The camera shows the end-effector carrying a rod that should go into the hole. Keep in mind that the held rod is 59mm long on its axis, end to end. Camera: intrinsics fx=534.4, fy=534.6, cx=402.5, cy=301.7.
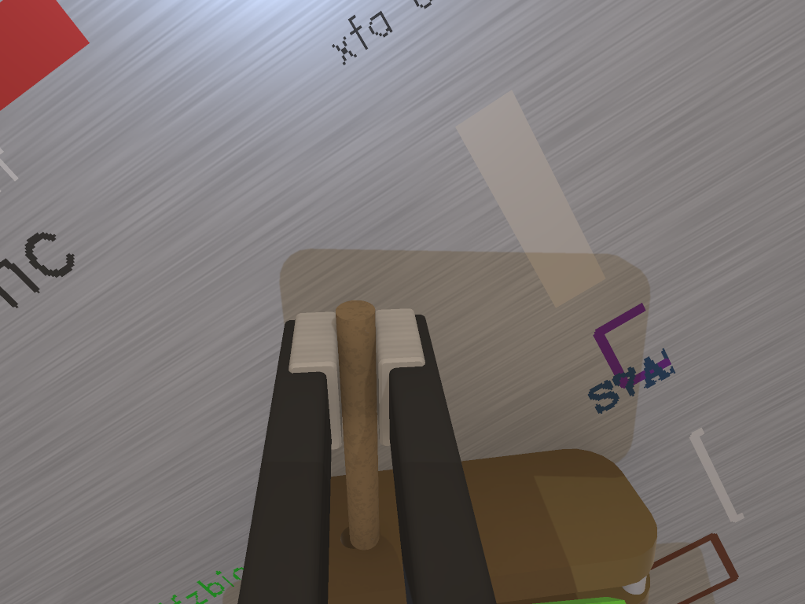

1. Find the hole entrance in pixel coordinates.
[355, 536]

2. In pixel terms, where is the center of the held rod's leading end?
[364, 536]

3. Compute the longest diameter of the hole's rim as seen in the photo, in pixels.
32 px

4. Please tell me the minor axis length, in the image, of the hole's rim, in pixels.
24 px

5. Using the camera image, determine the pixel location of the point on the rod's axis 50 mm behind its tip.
[357, 355]

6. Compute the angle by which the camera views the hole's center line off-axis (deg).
44.7°

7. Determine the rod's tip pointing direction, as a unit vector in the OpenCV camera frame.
[-0.01, 0.86, 0.51]

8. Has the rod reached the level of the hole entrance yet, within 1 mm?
yes

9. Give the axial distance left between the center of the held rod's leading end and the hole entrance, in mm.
1 mm

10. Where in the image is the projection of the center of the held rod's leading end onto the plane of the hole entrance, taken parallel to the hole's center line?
[364, 539]

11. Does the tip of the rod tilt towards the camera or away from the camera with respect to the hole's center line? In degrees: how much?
away, 9.1°

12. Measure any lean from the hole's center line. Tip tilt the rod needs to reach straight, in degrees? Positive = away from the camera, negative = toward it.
-9.1°

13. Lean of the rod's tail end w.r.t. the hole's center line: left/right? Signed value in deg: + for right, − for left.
3.2

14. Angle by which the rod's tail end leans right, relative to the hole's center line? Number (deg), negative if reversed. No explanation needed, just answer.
3.2

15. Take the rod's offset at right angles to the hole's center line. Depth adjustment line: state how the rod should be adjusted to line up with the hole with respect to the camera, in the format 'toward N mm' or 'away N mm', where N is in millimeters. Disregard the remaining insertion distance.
away 1 mm

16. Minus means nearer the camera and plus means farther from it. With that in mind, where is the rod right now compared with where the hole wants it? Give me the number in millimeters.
-1 mm

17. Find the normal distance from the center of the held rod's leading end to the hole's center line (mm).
2 mm
